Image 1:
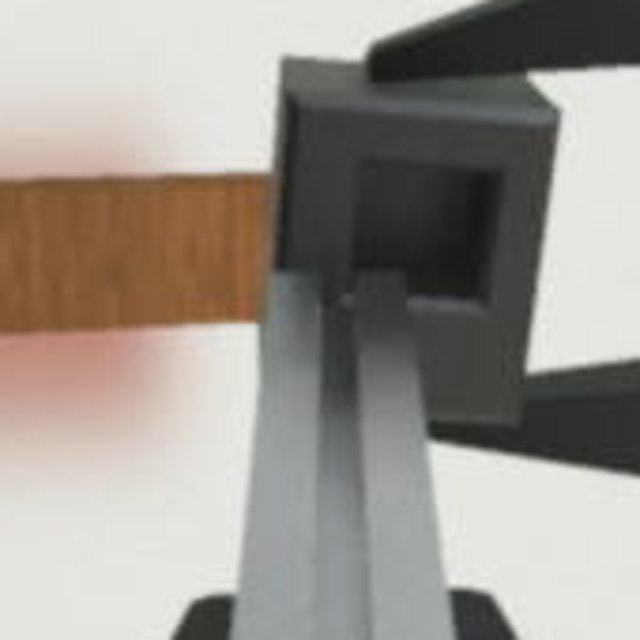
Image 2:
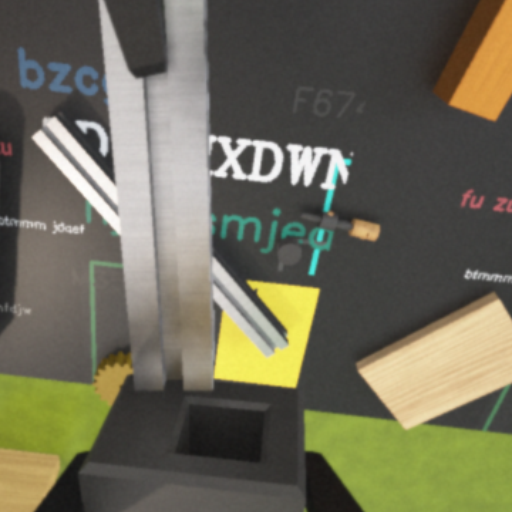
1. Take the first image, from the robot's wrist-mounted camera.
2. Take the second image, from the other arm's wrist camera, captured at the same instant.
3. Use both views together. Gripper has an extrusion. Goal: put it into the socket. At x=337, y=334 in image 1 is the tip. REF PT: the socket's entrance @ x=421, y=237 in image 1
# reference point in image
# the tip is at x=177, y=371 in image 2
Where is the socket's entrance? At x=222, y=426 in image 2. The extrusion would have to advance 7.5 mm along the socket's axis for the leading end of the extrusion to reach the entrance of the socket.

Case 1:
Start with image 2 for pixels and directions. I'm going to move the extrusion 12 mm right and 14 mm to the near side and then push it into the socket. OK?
Not yet. Swing the extrusion's tail end 2.1 deg right and 4.0 deg to the near side, pivoting on its tip. Turn it 6.2 deg clockwise, as seen from its tail end. Then make that move, and push it straight in.
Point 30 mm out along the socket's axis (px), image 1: x=449, y=301
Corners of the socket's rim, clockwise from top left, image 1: x=360, y=167, x=495, y=176, x=479, y=304, x=347, y=296
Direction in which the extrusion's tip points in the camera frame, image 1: [-0.03, -0.34, 0.94]
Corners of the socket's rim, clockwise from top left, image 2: x=188, y=399, x=265, y=406, x=260, y=458, x=174, y=449
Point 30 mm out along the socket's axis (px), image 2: x=225, y=323
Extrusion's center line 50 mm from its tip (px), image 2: x=166, y=184
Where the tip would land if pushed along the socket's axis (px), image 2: x=177, y=394
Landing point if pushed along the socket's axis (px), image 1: x=334, y=317
